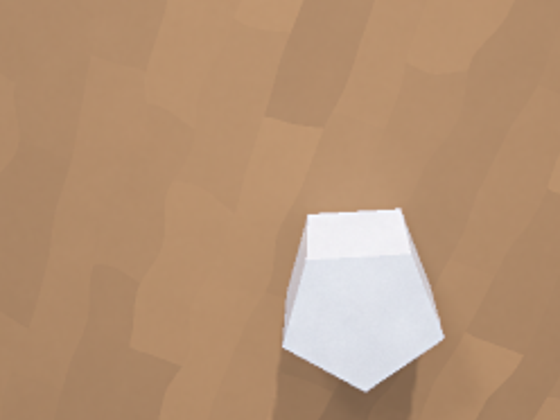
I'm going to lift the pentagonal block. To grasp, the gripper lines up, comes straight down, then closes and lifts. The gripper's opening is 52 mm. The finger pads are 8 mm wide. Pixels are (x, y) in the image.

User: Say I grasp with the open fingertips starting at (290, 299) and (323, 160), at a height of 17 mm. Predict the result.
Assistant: A finger hits the pentagonal block on the way in.
